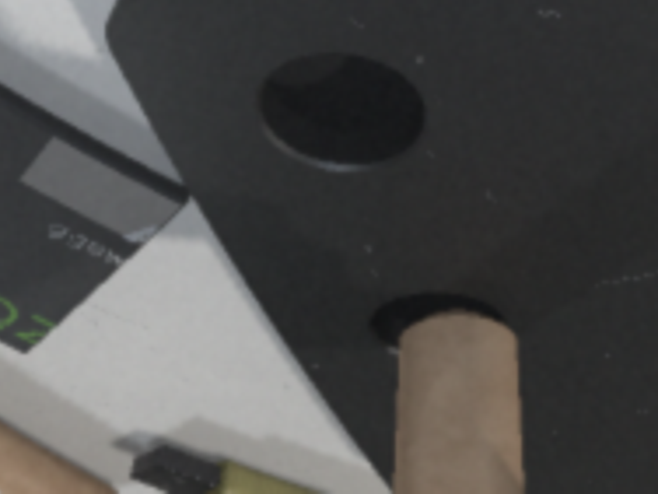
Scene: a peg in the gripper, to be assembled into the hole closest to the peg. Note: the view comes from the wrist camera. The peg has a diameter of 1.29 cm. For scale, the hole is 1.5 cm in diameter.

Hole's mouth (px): (437, 329)
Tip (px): (458, 330)
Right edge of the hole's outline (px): (504, 329)
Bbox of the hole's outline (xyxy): [371, 295, 504, 360]
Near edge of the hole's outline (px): (437, 295)
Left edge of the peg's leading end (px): (418, 329)
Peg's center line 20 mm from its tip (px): (458, 484)
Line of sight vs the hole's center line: 58°
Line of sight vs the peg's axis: 58°
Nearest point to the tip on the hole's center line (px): (437, 330)
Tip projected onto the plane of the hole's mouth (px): (458, 329)
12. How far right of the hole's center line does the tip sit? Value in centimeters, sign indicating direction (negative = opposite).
0.23
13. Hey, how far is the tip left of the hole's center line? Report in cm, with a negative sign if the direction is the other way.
-0.23
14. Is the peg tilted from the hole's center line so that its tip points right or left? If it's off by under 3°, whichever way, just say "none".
none
